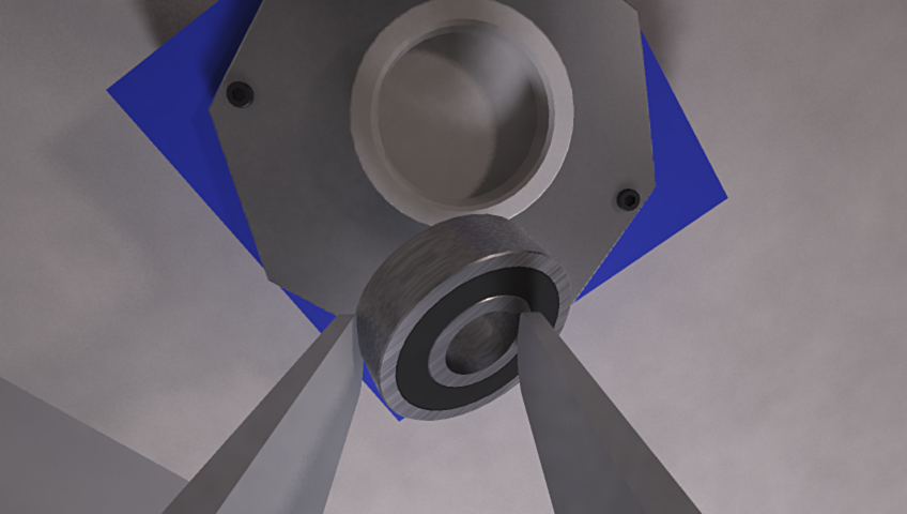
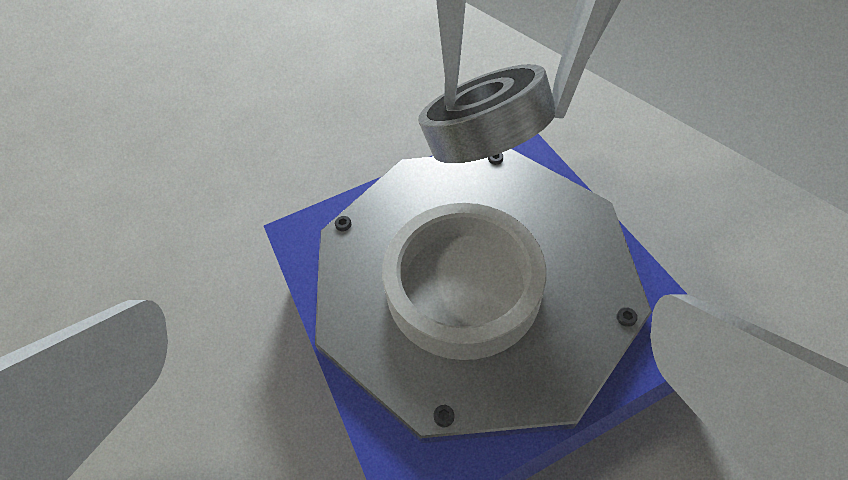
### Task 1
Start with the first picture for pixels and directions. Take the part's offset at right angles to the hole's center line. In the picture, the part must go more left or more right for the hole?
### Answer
More right
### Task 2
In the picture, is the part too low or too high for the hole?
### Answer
It's too low in the picture.
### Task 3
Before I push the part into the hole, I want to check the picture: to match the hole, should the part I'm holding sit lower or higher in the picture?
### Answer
higher
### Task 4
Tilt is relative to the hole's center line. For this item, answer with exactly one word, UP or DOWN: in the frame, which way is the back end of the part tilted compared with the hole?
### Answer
DOWN
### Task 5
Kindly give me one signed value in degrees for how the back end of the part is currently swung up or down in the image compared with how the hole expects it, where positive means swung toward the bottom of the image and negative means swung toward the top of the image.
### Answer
+20°
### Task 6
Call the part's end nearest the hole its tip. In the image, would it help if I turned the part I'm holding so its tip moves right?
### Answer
Yes
